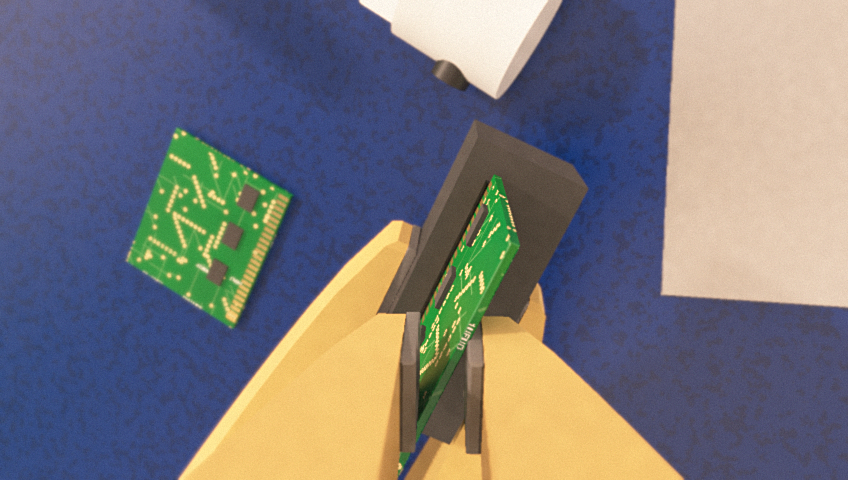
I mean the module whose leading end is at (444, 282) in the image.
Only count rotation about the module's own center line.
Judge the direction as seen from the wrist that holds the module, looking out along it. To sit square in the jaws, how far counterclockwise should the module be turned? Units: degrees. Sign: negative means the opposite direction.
24
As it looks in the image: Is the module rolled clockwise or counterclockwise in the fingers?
clockwise
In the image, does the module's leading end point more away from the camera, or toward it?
away
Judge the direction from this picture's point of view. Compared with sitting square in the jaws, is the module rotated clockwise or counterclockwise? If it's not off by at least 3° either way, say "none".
clockwise
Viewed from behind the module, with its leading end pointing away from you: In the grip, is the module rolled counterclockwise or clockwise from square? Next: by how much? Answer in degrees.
clockwise, 24°
